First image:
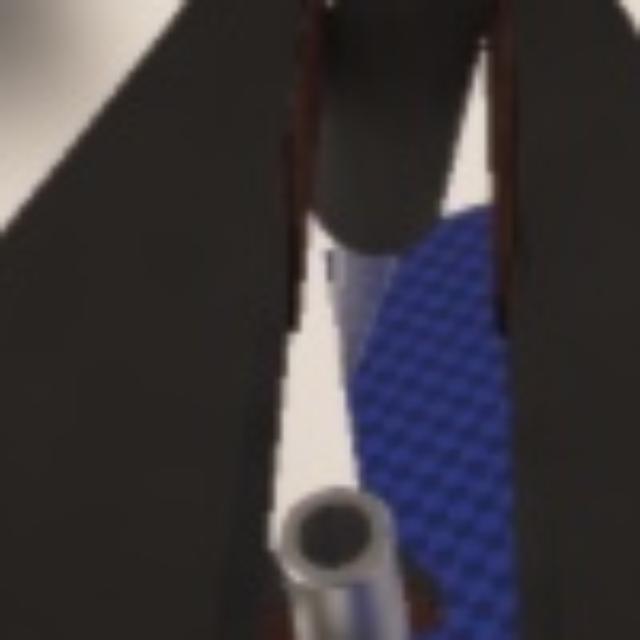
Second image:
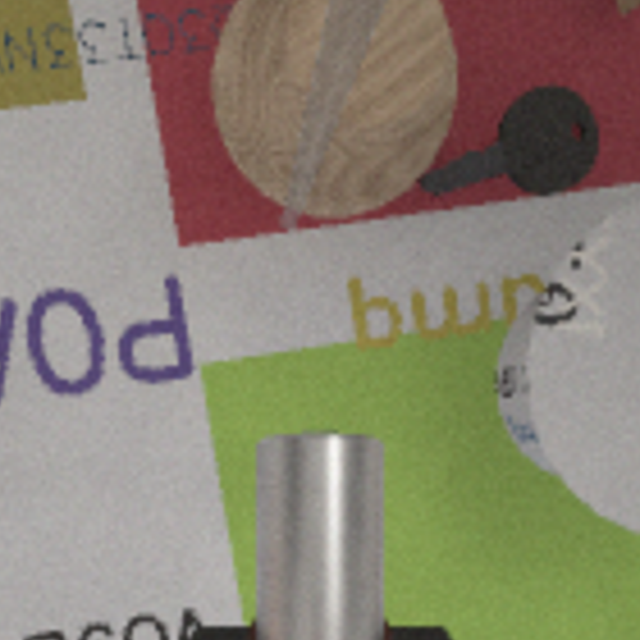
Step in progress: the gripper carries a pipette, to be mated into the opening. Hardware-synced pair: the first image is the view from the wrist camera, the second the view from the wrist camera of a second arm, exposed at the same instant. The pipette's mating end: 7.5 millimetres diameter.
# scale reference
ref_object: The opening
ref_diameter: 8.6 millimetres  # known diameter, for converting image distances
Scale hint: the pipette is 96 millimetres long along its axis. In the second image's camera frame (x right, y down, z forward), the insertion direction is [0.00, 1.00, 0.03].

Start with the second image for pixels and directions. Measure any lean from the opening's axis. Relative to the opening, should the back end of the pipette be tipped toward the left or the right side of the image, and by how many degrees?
Toward the left side, 16 degrees

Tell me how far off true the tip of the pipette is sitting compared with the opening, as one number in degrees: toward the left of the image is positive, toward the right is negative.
16°

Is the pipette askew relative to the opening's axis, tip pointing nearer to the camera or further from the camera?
nearer

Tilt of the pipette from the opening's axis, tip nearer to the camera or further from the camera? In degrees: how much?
11° nearer

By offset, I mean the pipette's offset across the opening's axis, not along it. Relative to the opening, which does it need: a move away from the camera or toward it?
toward

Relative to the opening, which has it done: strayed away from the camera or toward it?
away

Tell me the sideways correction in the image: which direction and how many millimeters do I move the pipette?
Right, 3.3 mm

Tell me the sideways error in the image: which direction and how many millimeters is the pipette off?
Left, 3.3 mm
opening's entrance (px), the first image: [334, 534]
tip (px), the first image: [345, 377]
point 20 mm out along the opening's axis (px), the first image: [312, 421]
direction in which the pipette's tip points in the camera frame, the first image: [-0.12, 0.61, 0.79]
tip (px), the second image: [287, 227]
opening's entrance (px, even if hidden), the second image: [319, 441]
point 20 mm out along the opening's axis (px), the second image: [319, 242]
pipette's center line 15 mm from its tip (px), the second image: [326, 100]
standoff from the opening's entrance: 22.6 mm
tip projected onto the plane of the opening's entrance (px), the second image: [287, 446]
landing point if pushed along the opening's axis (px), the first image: [367, 506]

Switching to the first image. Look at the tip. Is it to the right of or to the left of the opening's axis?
right

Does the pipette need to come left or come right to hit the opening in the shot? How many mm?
Left, 4.2 mm
